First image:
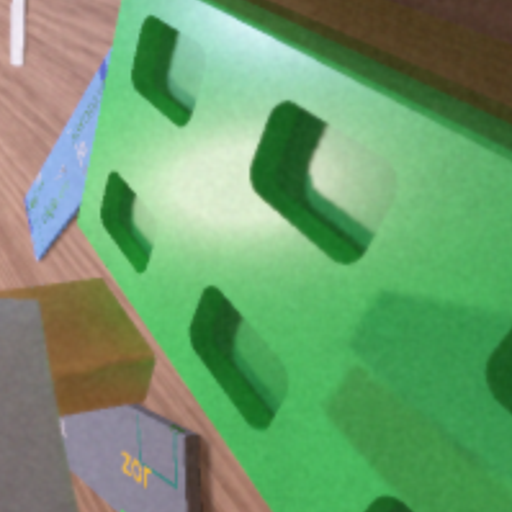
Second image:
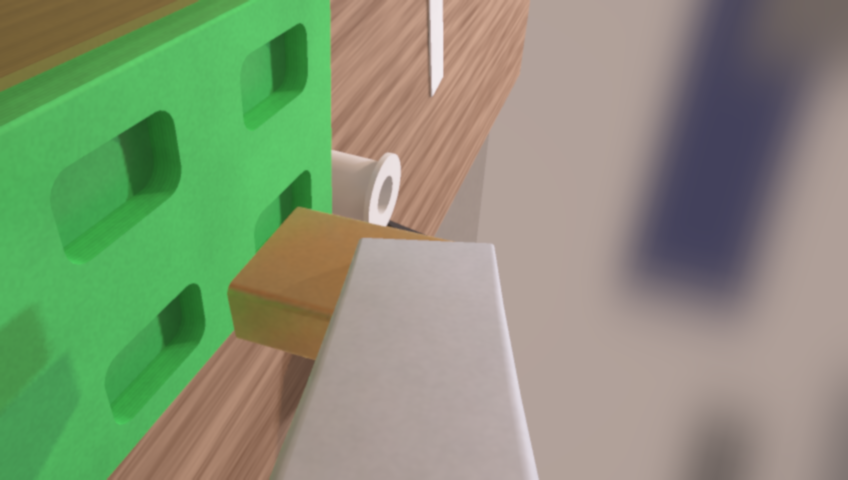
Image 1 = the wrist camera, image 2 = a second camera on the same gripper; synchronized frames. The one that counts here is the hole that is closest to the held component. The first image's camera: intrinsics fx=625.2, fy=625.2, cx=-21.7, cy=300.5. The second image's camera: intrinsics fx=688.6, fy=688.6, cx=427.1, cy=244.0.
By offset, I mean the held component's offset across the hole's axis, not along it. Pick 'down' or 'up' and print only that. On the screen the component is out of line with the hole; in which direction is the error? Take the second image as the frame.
down
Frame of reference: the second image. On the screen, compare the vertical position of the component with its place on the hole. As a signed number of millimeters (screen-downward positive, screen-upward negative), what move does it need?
-6.0 mm
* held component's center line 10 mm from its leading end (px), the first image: (59, 346)
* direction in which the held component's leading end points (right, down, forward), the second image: [-0.95, -0.21, 0.25]
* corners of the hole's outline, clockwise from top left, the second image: (43, 181), (171, 101), (184, 185), (71, 275)
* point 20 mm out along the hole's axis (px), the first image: (125, 369)
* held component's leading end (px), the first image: (120, 336)
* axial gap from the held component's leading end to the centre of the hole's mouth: 22.8 mm
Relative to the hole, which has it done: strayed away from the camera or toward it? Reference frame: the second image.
away
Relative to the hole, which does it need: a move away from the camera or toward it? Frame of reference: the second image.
toward
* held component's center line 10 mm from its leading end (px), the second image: (335, 285)
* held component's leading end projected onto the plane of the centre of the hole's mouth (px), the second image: (132, 229)
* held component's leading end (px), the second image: (270, 269)
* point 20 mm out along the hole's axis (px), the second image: (249, 218)
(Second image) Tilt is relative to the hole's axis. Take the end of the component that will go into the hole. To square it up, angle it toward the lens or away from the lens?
Toward the lens
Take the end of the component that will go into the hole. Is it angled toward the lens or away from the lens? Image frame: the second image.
Away from the lens
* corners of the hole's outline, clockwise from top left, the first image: (208, 276), (296, 377), (260, 441), (185, 338)
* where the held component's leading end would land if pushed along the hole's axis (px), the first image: (249, 321)
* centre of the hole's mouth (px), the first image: (233, 355)
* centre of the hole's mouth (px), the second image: (124, 184)
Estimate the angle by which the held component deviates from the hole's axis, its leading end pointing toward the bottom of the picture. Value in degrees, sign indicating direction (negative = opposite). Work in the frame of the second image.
2
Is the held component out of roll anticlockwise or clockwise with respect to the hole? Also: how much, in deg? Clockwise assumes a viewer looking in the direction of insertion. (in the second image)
anticlockwise, 2°
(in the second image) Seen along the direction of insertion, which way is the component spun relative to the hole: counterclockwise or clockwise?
It's spun counterclockwise.
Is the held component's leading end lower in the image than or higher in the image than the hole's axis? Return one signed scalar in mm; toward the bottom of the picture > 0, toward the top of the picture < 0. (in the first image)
-5.2
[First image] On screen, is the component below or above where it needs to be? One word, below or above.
above
